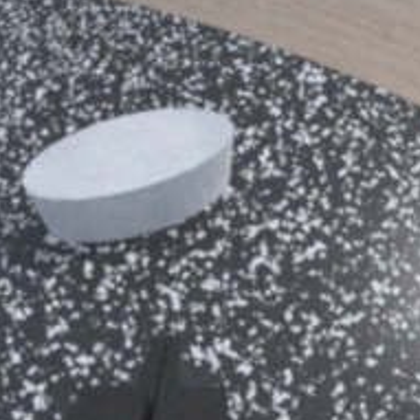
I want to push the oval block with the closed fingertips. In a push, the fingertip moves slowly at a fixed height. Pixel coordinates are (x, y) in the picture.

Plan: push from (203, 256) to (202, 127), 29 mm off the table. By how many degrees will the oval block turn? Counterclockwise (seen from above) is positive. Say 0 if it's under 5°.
29
